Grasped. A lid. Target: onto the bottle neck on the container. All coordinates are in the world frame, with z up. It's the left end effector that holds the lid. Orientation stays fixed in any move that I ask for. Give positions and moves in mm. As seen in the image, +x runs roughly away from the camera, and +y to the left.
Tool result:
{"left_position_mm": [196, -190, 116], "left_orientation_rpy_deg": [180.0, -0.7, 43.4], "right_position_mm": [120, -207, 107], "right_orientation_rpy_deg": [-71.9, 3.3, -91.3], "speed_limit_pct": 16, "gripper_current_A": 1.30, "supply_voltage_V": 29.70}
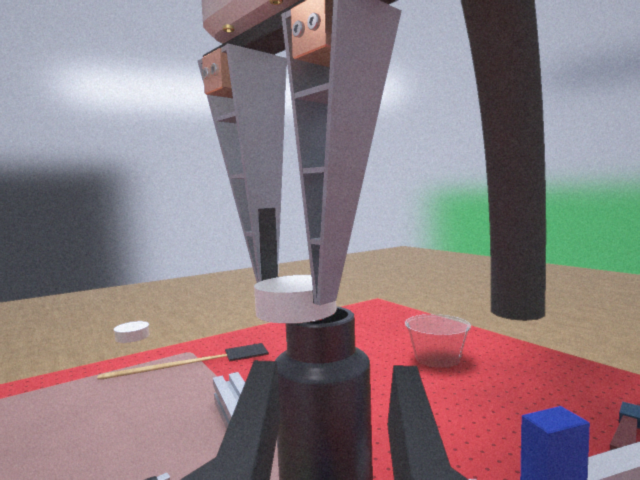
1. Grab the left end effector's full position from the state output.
[196, -190, 116]
